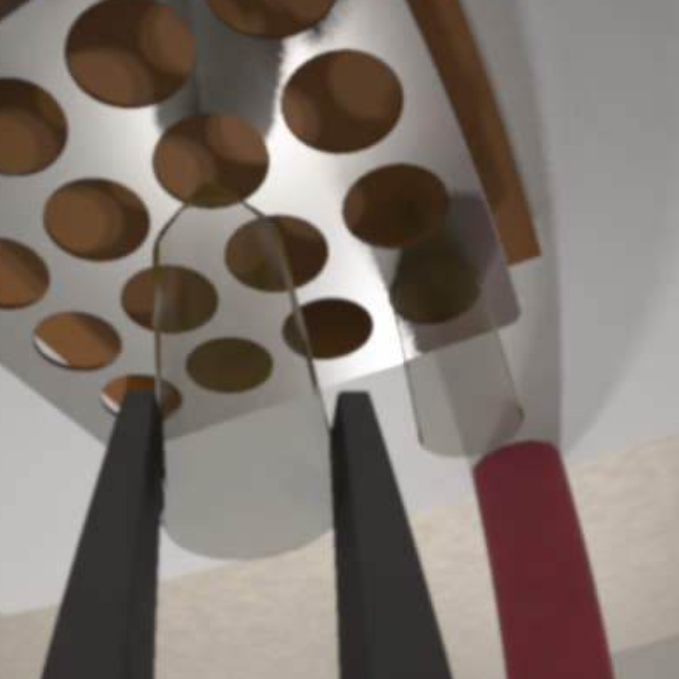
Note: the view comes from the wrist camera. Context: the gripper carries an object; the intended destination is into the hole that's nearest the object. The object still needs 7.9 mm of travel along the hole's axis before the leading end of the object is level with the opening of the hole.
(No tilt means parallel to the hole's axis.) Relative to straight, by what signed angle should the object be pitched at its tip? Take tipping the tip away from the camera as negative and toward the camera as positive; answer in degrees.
+5°

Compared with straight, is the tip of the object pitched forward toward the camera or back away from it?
The tip is pitched back away from the camera.

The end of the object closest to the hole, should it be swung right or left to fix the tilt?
It should be swung right.

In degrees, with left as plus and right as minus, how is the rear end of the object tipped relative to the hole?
-5°

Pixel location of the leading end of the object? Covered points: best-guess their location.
(209, 194)

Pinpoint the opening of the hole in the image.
(210, 163)

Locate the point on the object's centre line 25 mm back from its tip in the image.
(217, 254)

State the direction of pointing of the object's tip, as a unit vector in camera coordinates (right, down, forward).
[-0.11, -0.78, 0.62]

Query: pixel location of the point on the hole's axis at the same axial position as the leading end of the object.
(210, 181)

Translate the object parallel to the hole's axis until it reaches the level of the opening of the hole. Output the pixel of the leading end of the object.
(209, 176)

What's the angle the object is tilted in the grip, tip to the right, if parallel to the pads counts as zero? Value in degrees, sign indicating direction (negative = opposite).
-7

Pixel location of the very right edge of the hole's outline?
(270, 165)

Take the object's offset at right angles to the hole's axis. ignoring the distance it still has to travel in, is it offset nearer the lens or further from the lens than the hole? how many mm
further from the lens, 4.0 mm

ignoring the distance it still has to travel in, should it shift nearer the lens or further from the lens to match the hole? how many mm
nearer the lens, 4.0 mm
